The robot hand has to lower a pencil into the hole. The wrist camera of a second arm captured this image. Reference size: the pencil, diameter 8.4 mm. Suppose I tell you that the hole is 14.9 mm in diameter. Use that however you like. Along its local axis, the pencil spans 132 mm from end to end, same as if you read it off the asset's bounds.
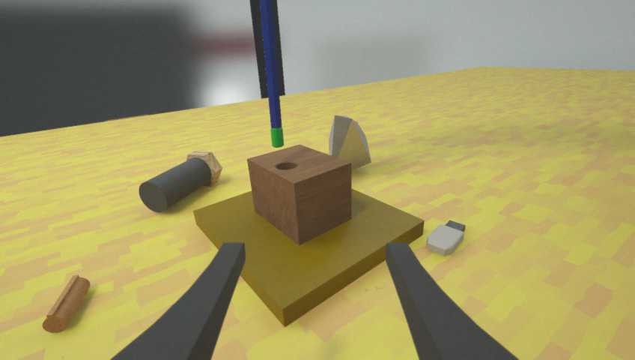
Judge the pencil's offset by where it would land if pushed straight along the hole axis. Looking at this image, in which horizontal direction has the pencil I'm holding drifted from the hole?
To the left.

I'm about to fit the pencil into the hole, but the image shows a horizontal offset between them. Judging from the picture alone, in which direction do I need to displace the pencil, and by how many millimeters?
Right, 4.6 mm.

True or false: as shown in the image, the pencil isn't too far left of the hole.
False

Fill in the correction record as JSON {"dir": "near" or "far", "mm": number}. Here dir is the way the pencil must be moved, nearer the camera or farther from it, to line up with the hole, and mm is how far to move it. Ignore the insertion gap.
{"dir": "near", "mm": 5.9}

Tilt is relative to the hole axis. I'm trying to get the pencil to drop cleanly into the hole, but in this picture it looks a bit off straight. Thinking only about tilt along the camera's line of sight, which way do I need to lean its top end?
Toward the camera
